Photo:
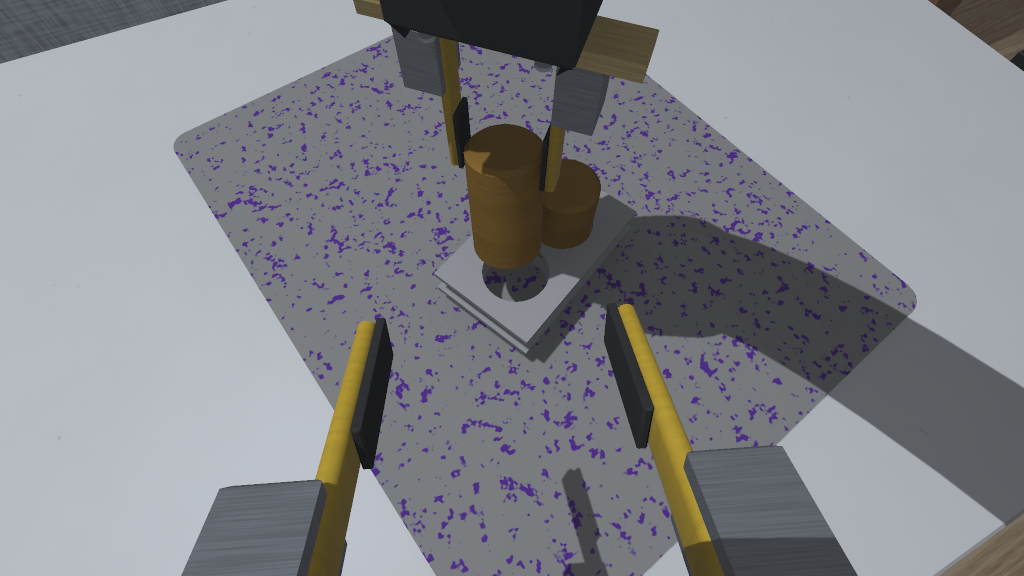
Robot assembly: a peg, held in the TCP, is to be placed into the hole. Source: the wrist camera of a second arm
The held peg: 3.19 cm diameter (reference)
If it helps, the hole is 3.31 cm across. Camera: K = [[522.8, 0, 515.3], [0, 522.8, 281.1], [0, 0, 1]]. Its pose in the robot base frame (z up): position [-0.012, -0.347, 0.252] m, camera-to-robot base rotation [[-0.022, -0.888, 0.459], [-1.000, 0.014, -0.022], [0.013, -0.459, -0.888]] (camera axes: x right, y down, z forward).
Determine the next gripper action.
Tilt the peg's top 10° toward the viewer, pivoting on its leading end. Move the peg 4.1 mm to the right and 6.8 mm toward the viewer. Then guide it straight in.
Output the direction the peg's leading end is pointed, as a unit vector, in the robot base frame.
[-0.17, -0.02, -0.99]
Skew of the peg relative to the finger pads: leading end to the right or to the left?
right
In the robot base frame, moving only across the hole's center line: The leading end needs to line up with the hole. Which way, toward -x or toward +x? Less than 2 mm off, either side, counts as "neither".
-x
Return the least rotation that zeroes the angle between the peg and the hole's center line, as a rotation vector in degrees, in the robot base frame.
[1, -10, 0]
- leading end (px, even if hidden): [507, 245]
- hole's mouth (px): [515, 271]
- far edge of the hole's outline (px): [516, 242]
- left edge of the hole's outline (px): [482, 270]
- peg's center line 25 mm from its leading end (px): [506, 207]
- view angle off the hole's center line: 28°
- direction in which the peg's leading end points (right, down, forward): [0.01, 0.60, 0.80]
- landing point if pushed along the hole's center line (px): [507, 259]
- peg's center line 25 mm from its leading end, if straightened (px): [507, 215]
